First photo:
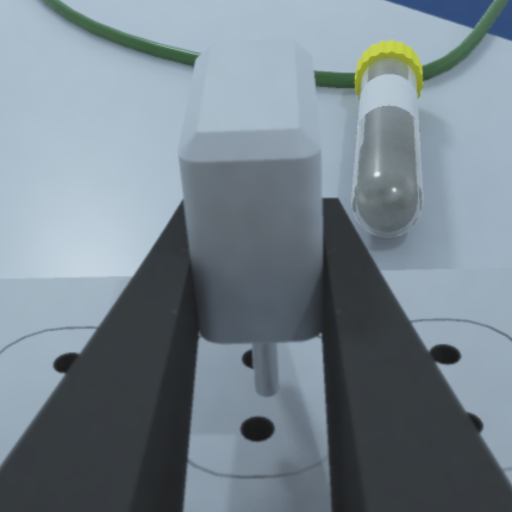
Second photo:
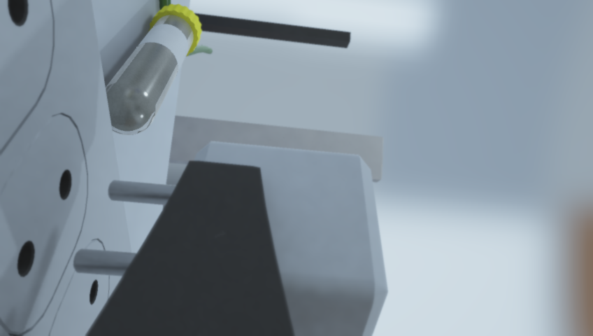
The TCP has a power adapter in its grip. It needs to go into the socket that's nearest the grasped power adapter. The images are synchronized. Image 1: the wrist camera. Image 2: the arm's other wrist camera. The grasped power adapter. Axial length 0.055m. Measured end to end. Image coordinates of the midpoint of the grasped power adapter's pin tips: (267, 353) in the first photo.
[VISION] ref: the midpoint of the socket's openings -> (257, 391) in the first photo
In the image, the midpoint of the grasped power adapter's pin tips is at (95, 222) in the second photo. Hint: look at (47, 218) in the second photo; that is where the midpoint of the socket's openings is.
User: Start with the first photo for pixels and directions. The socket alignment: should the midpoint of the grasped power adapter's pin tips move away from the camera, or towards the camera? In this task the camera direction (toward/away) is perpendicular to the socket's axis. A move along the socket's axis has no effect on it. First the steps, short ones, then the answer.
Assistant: The first photo: tip at (267, 353), socket at (257, 391)
The second photo: tip at (95, 222), socket at (47, 218)
Let g be the gap along the axis, d the offset away from the first photo's camera, and s the offset to the right in the first photo
s ≈ 2.1 mm
In the first photo it looks 7.0 mm out along the axis: 0.72 g + 0.69 d - 0.01 s = 7.0
In the second photo it looks 0.0 mm across the axis (down is positive): -0.76 d + 0.64 s = 0.0
Solving: g = 8.1 mm, d = 1.8 mm
Answer: Towards

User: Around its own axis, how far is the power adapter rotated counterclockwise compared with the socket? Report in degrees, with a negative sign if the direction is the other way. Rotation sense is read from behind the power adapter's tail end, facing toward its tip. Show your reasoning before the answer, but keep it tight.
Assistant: Across its tip, its midline runs from (256, 353) to (278, 353)
Matched to the socket, that would run from (256, 354) to (278, 353)
So it's rolled about 1° clockwise
Answer: -1

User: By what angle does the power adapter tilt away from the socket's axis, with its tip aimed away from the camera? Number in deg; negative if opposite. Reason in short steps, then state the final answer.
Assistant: If it were straight, the power adapter would be seen about 49° from end-on
It's seen about 47° from end-on
Its tail end leans 49 - 47 = 2° towards the camera, so its tip points away from the camera
Answer: 2

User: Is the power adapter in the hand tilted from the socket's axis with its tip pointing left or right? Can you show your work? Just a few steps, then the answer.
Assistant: Tip at (267, 353)
50 mm back along its center line: (252, 111)
If it were straight, that would be at (261, 107)
The difference has a component of 9.5 px left
At about 6.5 px/mm, that's 9.5 / 6.5 = 1.5 mm
Its tail end leans asin(1.5 / 50) = 2° that way, so its tip points right
Answer: Right

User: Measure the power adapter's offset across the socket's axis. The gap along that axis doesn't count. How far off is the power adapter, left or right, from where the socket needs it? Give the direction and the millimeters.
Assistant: 2.1 mm right

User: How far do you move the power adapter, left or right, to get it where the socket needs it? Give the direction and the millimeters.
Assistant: 2.1 mm left
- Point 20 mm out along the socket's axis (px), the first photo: (254, 309)
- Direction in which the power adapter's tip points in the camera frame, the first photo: [0.04, 0.82, 0.56]
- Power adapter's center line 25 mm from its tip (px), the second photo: (222, 233)
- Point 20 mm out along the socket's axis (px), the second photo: (154, 227)
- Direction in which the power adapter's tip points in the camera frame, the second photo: [-0.99, -0.09, -0.05]
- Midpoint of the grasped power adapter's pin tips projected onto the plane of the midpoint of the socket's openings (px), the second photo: (53, 219)
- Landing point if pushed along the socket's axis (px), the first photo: (268, 384)

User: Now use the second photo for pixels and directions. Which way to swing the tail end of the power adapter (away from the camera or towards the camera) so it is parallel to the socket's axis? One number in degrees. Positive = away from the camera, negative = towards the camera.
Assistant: 2
